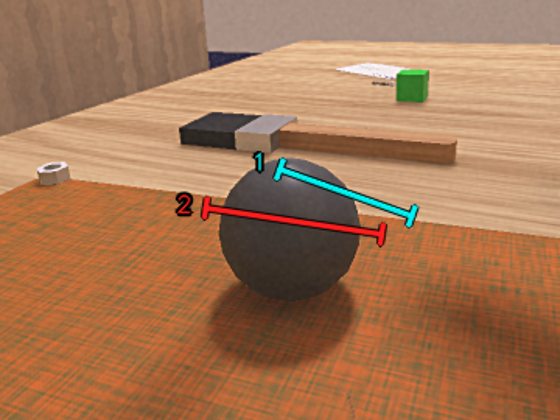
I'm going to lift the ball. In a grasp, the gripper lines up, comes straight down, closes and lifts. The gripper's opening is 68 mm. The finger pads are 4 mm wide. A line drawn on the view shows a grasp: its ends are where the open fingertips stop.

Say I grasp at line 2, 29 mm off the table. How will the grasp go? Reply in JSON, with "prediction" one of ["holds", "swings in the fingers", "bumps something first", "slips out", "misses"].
{"prediction": "holds"}
